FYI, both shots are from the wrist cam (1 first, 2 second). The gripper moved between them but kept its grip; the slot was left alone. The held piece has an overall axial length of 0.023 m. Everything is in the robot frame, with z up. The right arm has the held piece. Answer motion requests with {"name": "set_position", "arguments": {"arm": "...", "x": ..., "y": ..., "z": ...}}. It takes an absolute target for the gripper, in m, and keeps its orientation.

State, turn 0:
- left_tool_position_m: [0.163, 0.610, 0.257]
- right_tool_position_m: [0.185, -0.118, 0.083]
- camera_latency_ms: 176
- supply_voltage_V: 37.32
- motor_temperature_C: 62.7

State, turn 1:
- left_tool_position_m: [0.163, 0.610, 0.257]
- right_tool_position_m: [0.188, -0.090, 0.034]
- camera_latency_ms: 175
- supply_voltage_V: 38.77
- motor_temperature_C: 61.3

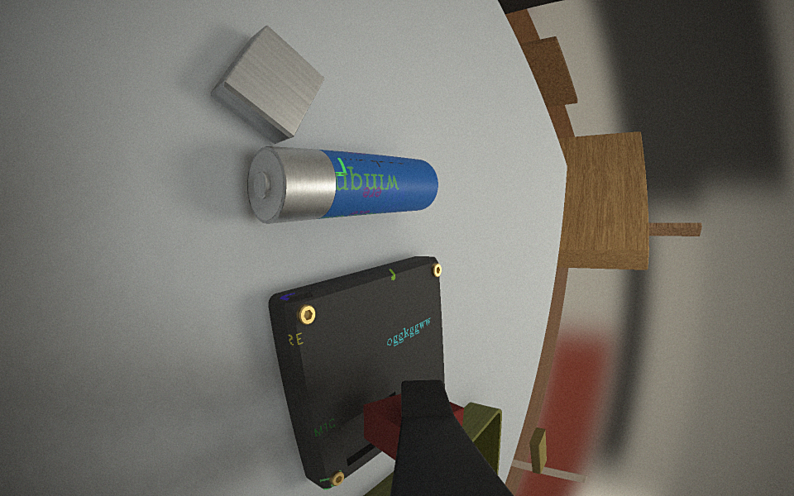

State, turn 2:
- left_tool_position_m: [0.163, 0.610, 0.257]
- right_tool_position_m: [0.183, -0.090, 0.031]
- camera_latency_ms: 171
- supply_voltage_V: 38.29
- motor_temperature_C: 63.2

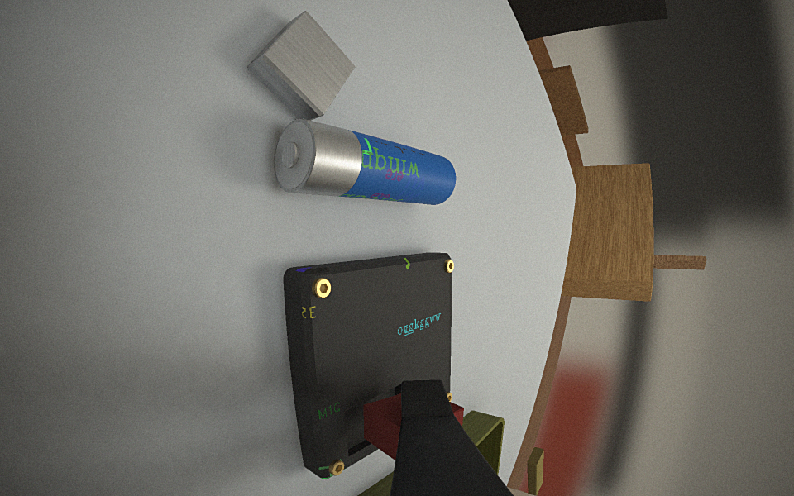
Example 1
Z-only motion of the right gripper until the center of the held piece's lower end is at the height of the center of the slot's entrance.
{"name": "set_position", "arguments": {"arm": "right", "x": 0.183, "y": -0.090, "z": 0.024}}
